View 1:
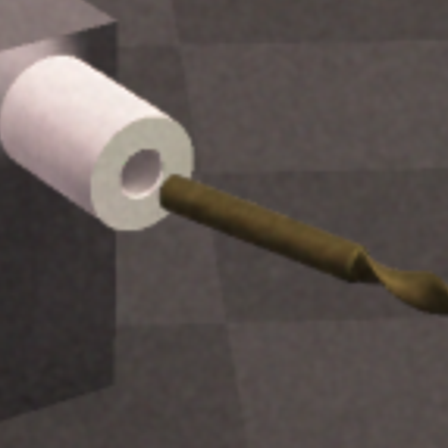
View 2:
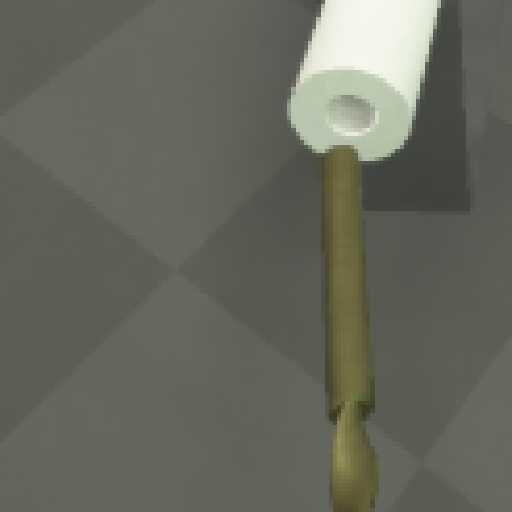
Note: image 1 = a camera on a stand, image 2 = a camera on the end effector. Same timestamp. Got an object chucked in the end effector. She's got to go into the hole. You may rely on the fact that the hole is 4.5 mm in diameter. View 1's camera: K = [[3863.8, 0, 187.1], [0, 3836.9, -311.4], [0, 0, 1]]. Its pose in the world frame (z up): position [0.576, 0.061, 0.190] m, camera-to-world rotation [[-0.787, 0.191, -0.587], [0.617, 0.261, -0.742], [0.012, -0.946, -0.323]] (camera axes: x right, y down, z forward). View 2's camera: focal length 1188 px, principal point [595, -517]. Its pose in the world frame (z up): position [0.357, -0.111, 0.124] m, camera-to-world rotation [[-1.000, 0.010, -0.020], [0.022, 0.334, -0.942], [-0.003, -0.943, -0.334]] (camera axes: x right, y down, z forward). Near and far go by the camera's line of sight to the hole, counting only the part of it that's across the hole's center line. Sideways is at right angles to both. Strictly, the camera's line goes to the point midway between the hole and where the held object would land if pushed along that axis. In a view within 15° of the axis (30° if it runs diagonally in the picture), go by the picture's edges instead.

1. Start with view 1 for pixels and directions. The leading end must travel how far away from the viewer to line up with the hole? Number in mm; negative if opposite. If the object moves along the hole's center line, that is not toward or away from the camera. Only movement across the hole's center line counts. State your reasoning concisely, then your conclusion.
View 1: leading end at [168, 190], hole at [142, 173]
View 2: leading end at [338, 155], hole at [350, 115]
Let g be the gap along the axis, d the offset away from view 1's camera, and s the offset downward in view 1
s ≈ 0.0 mm
In view 1 it looks 2.9 mm out along the axis: 0.67 g + 0.75 d = 2.9
In view 2 it looks 0.0 mm across the axis (right is positive): 0.91 d - 0.42 s = 0.0
Solving: g = 4.3 mm, d = 0.0 mm
Answer: 0.0
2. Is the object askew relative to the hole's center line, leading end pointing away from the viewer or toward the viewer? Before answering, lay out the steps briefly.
If it were straight, the object would be seen about 42° from end-on
It's seen about 56° from end-on
Its rear end leans 56 - 42 = 14° away from the viewer, so its leading end points toward the viewer
Answer: Toward
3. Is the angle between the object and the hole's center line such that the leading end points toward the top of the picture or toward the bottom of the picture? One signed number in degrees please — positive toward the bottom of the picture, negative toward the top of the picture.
10
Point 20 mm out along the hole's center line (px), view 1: [267, 257]
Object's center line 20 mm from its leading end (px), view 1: [342, 258]
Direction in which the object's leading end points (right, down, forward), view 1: [-0.77, -0.22, 0.59]
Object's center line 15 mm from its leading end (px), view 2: [346, 319]
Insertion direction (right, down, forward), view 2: [0.04, -0.33, 0.94]
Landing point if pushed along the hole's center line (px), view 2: [350, 115]
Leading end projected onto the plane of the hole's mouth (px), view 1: [142, 173]
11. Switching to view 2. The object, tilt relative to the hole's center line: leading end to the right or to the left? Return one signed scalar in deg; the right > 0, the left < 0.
-16
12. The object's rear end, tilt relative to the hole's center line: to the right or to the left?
Right
